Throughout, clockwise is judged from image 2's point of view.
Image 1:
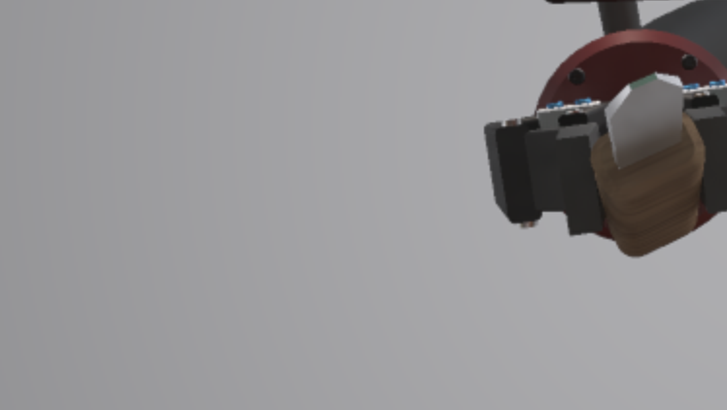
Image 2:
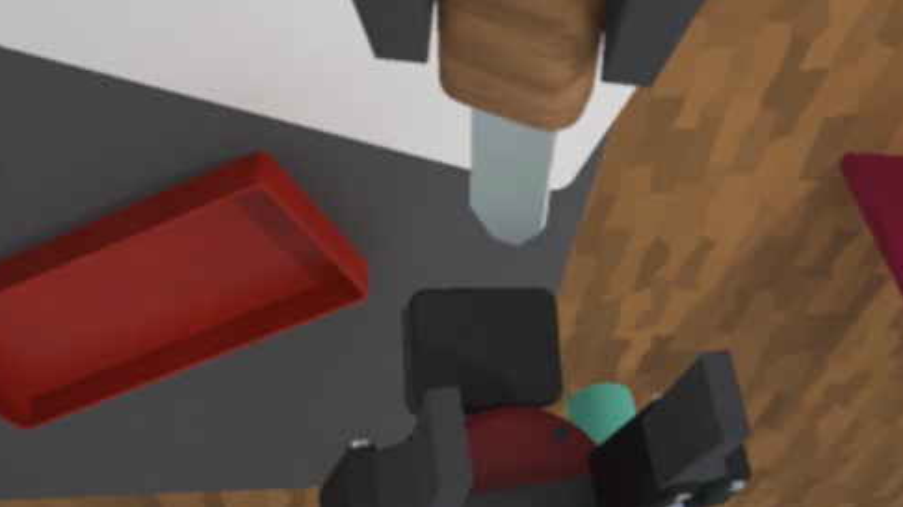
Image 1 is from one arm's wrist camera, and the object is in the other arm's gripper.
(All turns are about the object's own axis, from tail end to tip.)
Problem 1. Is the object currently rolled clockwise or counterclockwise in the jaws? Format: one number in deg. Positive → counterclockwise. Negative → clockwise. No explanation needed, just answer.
-17
